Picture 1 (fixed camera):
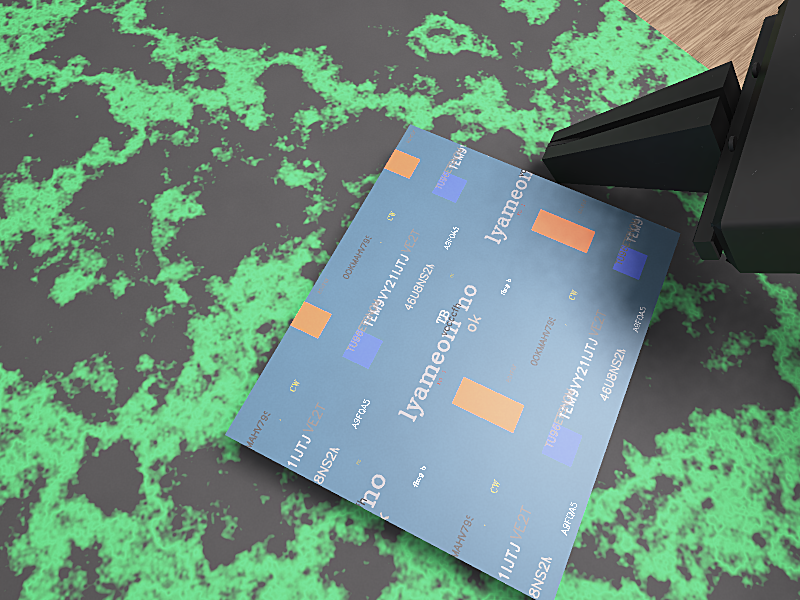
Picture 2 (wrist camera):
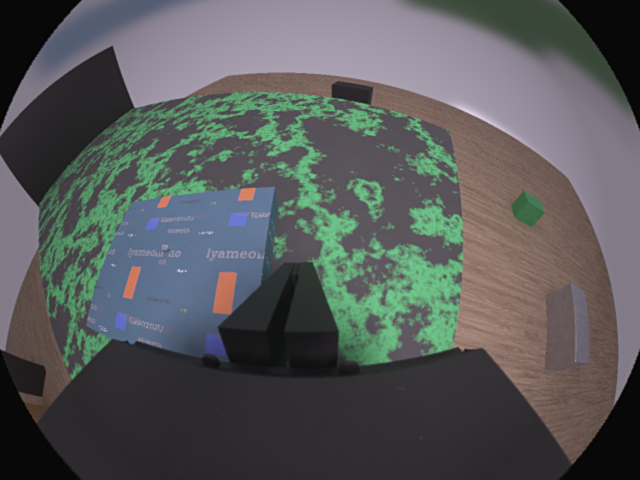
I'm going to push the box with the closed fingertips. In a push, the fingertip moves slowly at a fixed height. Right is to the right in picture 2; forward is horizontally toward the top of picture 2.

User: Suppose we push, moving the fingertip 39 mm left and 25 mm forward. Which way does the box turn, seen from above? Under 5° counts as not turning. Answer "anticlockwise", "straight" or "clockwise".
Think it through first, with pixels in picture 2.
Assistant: The push goes from (299, 273) to (243, 237).
In picture 2, it goes mostly left.
The center of mass is at (168, 267).
The push's line passes above the center of mass.
Pushing left, above the center of mass, turns it counterclockwise.
Answer: anticlockwise
